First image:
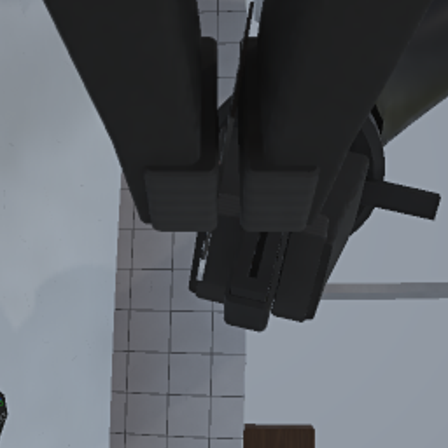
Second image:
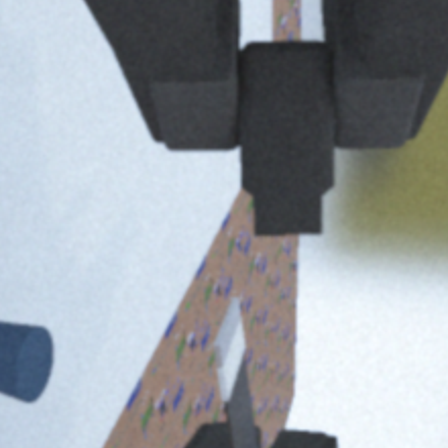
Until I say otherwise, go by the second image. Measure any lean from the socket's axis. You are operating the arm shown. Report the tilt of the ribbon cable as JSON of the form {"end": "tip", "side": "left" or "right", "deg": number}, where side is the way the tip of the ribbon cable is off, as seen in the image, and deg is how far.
{"end": "tip", "side": "left", "deg": 6}

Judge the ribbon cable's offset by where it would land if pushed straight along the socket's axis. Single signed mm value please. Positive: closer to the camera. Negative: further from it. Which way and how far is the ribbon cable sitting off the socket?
-13.7

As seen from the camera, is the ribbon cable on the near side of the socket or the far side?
far

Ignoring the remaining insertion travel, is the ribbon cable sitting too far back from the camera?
Yes.

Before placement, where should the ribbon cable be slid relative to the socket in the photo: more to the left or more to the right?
It should be slid more to the right.
